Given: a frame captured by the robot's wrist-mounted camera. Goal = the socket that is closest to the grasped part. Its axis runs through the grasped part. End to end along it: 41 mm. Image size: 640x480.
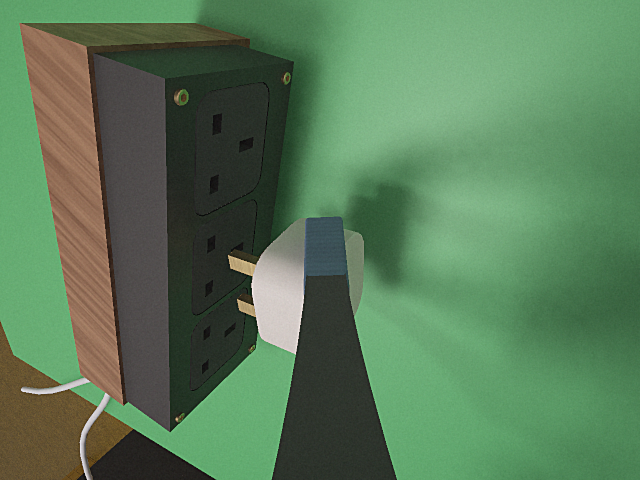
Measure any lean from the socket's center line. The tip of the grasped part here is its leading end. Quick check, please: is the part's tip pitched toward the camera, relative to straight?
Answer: No
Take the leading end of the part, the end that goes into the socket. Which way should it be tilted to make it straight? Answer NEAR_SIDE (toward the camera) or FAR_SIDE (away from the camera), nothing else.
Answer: NEAR_SIDE
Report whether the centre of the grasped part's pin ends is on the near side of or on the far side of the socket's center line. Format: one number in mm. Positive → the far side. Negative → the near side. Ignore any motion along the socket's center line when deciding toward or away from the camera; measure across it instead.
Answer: -1.9
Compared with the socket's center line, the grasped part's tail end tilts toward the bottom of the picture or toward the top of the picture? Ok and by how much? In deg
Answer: up, 6.4°
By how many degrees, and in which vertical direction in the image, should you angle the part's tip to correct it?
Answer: 6.4° up
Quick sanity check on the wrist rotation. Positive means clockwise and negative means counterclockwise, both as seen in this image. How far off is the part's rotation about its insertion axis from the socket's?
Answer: -9.3°
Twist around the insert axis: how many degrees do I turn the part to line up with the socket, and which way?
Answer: 9.3°, clockwise
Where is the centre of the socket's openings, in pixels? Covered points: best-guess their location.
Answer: (225, 257)
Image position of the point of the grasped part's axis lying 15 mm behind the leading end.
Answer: (281, 277)
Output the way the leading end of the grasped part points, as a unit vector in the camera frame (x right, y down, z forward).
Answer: [-0.87, -0.26, 0.41]
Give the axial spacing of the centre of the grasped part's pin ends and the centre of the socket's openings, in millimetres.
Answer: 13.2 mm
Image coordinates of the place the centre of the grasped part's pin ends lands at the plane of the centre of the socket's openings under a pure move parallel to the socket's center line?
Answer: (224, 253)
